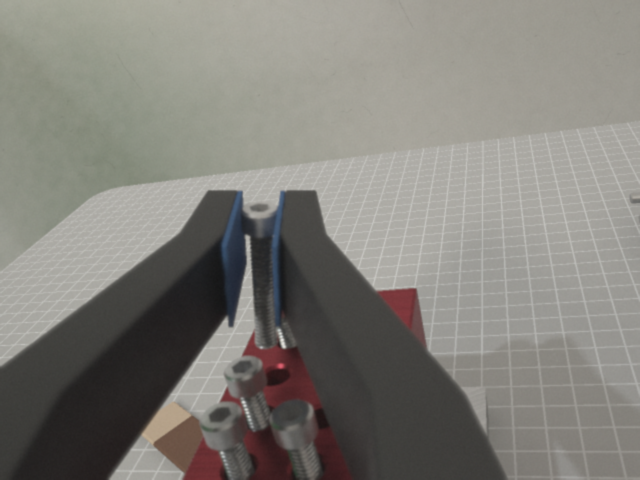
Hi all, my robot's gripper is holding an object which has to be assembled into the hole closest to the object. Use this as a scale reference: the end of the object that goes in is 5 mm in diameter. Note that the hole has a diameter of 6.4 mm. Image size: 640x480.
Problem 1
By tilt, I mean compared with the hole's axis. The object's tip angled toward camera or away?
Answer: away
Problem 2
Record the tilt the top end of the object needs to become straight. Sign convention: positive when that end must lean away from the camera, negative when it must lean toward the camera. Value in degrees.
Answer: 3°
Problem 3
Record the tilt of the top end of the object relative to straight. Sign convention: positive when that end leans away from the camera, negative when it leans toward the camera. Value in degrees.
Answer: -3°
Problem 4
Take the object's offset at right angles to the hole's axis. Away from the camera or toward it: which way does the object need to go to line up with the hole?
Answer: toward
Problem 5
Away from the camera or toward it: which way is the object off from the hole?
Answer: away
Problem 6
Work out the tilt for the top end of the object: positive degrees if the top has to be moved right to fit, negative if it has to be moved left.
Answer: -12°
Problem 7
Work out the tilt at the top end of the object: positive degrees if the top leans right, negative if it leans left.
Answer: +12°
